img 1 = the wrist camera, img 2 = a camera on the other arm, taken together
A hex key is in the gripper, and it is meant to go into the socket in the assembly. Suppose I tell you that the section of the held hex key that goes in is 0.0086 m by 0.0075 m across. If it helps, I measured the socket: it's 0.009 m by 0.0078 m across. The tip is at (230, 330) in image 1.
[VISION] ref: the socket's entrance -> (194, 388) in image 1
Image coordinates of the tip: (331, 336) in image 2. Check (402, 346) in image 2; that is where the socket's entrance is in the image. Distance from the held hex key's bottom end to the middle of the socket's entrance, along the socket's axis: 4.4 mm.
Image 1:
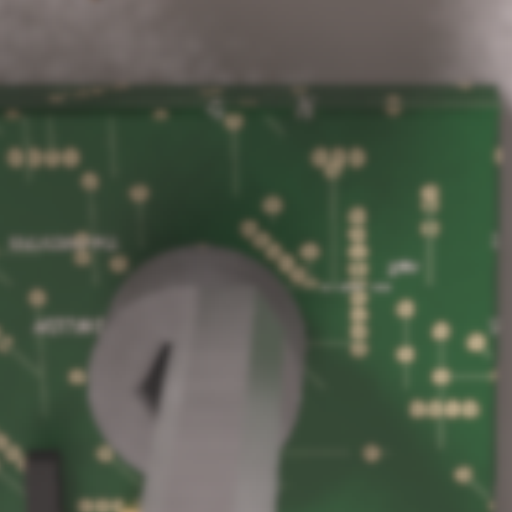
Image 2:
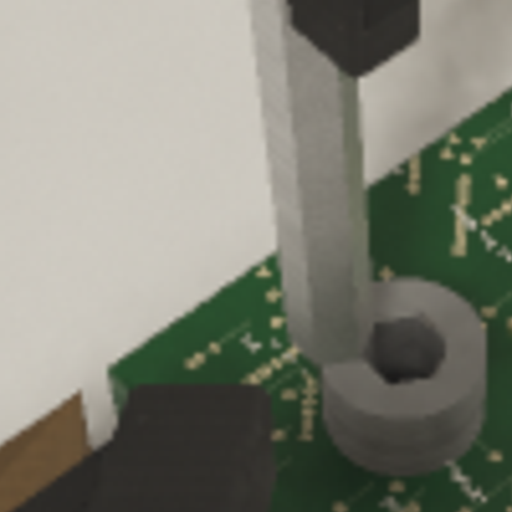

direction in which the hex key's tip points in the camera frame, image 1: [-0.03, -0.40, 0.91]
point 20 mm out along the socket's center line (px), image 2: (400, 229)
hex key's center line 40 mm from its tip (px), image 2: (306, 63)
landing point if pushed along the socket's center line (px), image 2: (333, 360)

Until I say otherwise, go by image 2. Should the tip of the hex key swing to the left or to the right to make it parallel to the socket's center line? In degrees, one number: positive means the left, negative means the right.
1

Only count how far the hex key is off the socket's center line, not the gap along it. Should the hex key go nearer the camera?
No

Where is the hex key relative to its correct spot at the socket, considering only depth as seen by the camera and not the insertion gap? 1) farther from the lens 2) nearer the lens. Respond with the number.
2
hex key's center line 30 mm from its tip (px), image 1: (212, 472)
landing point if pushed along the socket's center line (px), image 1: (233, 313)

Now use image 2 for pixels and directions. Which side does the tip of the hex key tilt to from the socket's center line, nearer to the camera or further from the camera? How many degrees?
nearer, 1 deg

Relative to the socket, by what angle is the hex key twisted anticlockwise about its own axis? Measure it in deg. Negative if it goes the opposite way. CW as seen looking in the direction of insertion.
0
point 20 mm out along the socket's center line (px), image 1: (171, 479)
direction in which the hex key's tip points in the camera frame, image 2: [-0.02, 0.56, 0.83]
